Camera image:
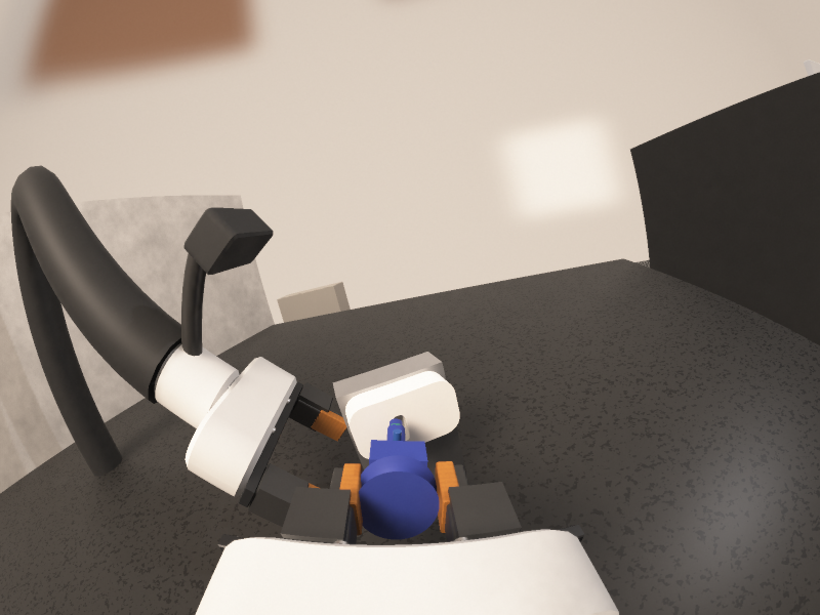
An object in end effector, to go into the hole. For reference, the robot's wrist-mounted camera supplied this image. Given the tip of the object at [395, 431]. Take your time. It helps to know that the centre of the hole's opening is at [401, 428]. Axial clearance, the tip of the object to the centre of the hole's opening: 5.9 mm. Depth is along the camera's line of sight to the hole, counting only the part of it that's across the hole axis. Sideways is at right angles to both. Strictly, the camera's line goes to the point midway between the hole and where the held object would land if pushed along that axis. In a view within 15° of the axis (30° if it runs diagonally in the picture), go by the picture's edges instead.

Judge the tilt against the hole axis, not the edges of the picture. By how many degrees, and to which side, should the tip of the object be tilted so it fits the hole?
15° to the left

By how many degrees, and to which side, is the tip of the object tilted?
15° to the right

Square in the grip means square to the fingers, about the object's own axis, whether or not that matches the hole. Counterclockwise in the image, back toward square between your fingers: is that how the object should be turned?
Yes

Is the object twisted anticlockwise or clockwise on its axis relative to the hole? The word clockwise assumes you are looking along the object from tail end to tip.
clockwise

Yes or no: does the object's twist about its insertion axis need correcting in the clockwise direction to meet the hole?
No

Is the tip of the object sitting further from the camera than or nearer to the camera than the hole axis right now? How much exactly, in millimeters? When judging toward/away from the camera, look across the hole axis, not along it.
4.0 mm nearer

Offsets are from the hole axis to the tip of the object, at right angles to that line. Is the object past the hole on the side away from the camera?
No

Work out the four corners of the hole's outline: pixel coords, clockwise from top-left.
[391, 418], [403, 413], [411, 438], [399, 443]

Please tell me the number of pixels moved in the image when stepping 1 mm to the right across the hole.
1.8

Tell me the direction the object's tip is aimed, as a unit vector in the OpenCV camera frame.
[-0.05, -0.21, 0.98]

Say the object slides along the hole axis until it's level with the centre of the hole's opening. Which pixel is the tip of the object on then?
[392, 426]

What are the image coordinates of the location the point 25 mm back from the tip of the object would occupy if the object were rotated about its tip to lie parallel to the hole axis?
[409, 456]
